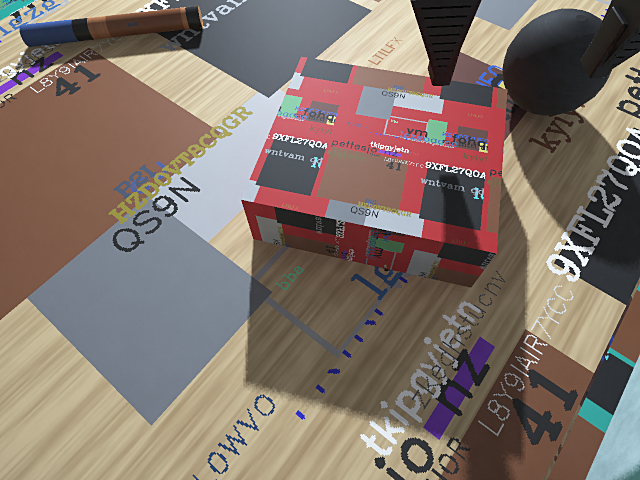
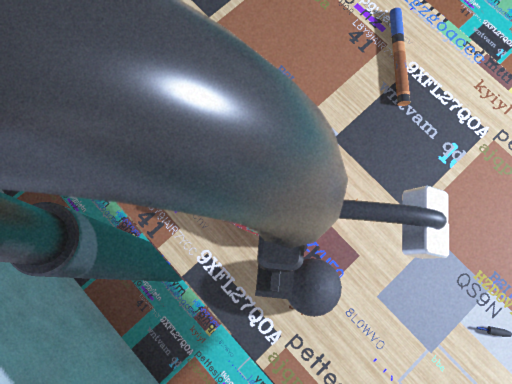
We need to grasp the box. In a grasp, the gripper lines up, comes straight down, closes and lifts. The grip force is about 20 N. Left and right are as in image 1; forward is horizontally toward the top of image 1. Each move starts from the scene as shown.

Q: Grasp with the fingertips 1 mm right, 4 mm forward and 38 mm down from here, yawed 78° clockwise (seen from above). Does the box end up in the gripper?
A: No.

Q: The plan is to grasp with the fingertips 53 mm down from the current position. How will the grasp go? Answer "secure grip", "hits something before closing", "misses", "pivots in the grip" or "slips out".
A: hits something before closing

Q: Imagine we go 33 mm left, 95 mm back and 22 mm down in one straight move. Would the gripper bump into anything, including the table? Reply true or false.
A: false

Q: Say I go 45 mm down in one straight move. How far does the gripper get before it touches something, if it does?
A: About 26 mm
